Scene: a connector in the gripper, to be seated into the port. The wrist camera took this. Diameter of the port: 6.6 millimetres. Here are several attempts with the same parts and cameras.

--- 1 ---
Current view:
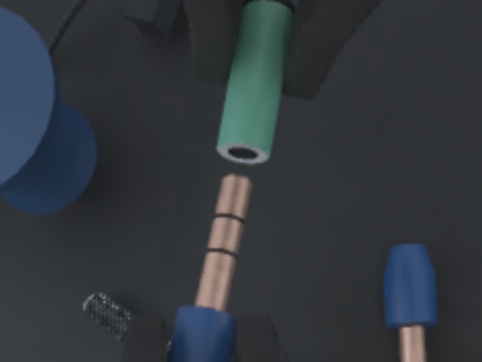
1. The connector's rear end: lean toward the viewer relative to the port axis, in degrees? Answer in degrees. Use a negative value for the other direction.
2
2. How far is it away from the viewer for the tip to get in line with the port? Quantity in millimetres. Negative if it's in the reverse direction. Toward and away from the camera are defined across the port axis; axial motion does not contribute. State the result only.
-0.1
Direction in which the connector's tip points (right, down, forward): [0.22, -0.97, 0.14]

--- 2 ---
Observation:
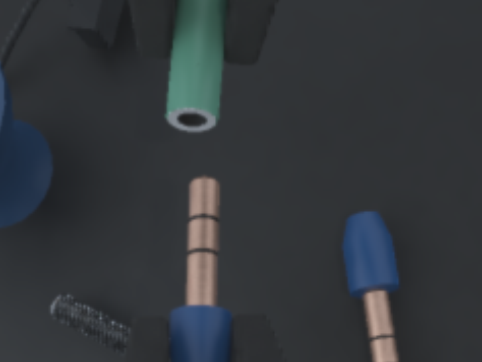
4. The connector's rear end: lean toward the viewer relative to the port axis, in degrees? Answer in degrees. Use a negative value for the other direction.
3
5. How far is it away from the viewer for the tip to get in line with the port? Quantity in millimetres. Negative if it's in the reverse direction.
-0.9
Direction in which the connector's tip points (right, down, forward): [0.04, -0.97, 0.24]

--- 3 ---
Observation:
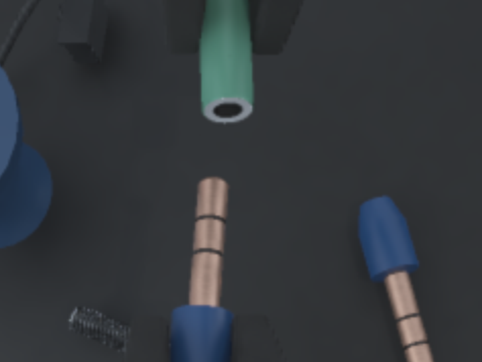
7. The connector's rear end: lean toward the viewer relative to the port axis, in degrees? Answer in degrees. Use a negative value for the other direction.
1
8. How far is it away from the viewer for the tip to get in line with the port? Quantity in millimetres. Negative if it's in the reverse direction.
0.5
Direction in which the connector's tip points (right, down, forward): [0.09, -0.97, 0.24]

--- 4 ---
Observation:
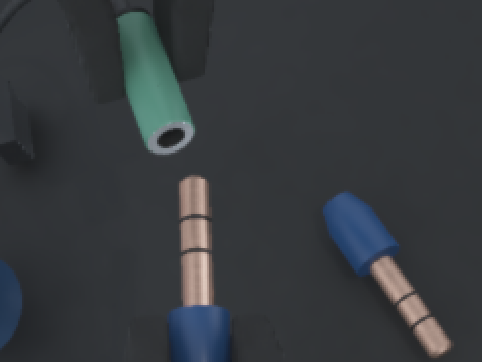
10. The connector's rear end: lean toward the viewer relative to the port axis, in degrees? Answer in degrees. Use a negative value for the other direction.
-5
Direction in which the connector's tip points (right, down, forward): [-0.02, -0.97, 0.23]

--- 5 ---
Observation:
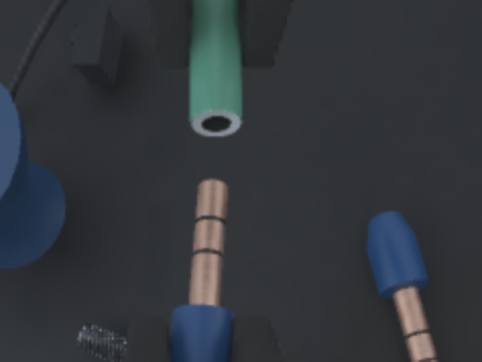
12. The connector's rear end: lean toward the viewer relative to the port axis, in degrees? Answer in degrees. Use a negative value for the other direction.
0
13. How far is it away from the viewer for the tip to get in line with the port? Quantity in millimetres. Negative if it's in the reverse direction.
-1.4
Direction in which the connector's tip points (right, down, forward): [0.09, -0.96, 0.26]

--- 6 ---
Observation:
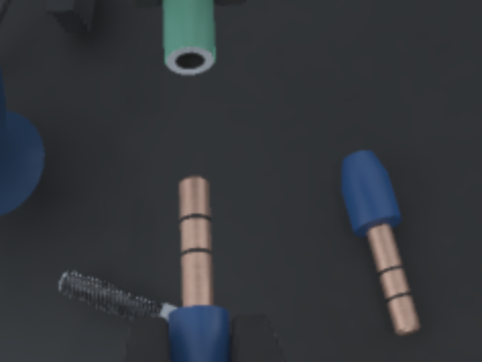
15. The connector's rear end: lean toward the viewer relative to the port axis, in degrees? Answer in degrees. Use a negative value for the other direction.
0
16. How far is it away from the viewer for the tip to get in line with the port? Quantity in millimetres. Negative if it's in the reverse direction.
0.0
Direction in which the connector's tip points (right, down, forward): [-0.02, -0.97, 0.23]

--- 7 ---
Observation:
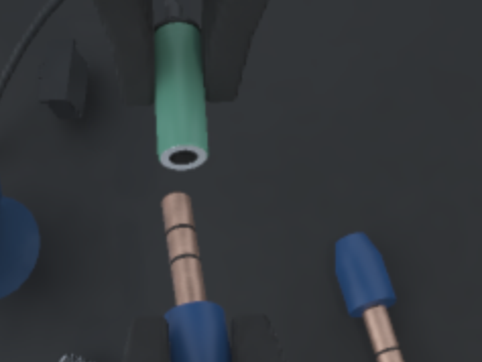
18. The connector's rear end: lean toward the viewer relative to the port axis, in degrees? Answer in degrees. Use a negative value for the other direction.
8
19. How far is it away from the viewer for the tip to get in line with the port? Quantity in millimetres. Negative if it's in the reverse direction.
0.0
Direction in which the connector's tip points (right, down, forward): [-0.11, -0.90, 0.42]

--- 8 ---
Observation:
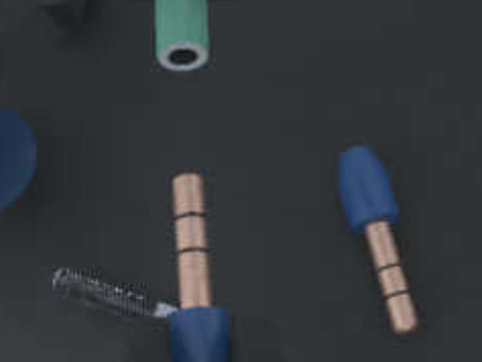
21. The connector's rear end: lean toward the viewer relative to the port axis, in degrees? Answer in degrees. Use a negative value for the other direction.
-3
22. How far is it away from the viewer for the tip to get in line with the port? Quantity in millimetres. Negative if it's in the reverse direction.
-1.5
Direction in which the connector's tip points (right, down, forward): [-0.05, -0.98, 0.17]
